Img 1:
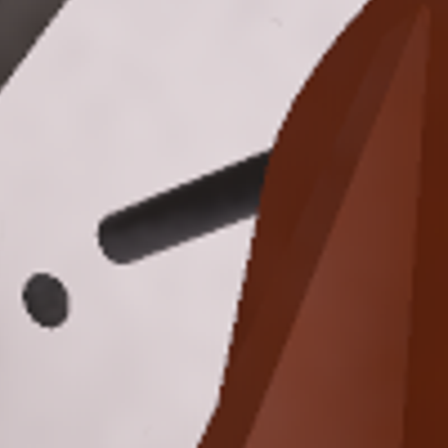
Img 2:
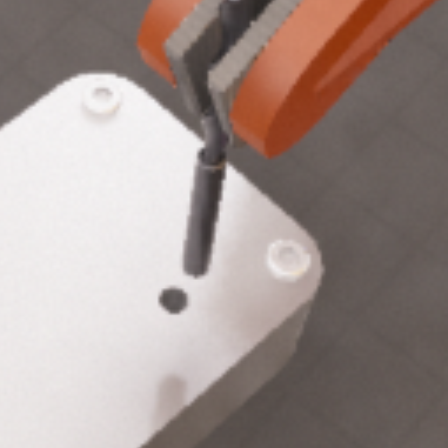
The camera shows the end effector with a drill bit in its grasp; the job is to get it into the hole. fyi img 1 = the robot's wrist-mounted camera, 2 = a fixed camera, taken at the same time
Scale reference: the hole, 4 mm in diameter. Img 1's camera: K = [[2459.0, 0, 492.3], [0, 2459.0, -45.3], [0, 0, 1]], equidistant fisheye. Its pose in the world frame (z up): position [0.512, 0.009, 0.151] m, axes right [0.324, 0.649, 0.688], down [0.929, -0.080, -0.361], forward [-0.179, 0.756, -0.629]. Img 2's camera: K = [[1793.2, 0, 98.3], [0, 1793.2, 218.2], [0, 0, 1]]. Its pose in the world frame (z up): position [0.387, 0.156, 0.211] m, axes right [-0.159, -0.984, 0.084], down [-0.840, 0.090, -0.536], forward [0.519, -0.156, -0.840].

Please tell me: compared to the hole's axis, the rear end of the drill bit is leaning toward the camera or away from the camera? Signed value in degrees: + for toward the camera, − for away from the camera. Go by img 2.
-1.4
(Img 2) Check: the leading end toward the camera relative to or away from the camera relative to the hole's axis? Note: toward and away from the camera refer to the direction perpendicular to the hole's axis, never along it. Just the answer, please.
Toward
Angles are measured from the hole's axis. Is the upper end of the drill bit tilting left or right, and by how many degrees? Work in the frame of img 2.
Left, 3.0 degrees
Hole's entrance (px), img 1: [46, 300]
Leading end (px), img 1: [115, 240]
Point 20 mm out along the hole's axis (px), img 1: [224, 217]
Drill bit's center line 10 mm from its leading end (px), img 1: [214, 201]
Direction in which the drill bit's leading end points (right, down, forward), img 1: [-0.73, 0.32, 0.61]
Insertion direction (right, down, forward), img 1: [-0.69, 0.36, 0.63]
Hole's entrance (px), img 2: [173, 300]
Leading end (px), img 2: [195, 267]
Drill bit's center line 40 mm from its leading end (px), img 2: [228, 53]
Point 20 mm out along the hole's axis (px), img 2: [194, 214]
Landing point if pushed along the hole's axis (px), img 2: [184, 309]
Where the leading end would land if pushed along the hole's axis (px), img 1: [27, 282]
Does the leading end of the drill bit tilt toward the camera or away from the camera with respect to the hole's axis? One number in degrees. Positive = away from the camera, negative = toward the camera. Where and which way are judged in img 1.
-1.8
